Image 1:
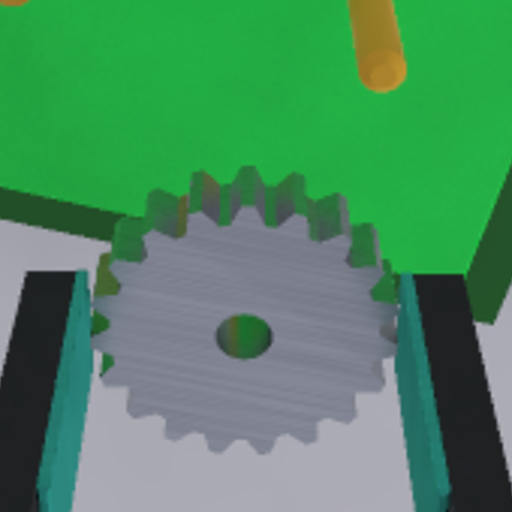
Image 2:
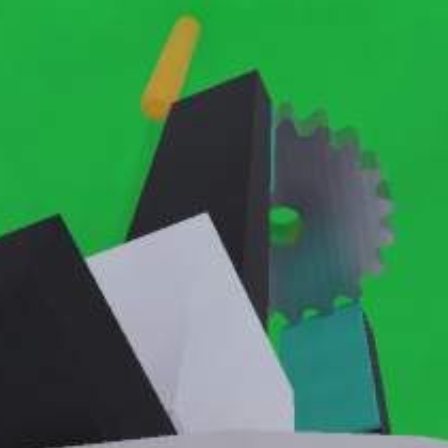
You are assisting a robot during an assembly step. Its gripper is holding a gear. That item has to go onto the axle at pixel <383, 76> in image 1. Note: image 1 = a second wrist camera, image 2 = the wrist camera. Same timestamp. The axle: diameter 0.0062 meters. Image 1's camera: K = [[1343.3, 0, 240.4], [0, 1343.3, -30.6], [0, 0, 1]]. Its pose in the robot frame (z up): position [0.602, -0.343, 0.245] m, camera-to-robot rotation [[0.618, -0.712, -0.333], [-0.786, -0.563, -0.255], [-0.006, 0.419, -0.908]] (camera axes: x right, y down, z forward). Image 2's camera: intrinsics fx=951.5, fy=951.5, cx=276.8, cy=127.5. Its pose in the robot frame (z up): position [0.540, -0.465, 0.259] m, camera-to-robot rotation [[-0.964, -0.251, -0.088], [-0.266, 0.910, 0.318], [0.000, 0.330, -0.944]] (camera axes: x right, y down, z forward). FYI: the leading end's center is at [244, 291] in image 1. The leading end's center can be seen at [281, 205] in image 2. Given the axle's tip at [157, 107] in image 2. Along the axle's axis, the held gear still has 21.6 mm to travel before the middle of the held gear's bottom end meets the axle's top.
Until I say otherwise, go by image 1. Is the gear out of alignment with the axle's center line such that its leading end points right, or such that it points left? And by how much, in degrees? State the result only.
0 degrees
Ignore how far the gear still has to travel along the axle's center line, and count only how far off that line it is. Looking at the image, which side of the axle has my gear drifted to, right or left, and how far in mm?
Left, 19.1 mm
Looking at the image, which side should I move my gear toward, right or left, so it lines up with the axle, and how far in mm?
Right, 19.1 mm
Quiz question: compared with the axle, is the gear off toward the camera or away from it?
Away from it
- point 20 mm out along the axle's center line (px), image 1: [399, 163]
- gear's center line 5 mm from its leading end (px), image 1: [244, 319]
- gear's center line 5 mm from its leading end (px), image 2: [281, 218]
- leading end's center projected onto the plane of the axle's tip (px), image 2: [281, 157]
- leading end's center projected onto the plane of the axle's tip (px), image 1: [244, 187]
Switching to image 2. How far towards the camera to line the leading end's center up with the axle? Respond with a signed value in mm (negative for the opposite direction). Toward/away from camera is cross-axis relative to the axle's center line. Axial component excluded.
5.6
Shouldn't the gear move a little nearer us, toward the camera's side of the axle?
Yes
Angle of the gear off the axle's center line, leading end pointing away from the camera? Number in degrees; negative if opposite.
0
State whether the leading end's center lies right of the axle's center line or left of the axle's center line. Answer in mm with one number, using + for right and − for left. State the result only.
23.7
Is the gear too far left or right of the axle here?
right
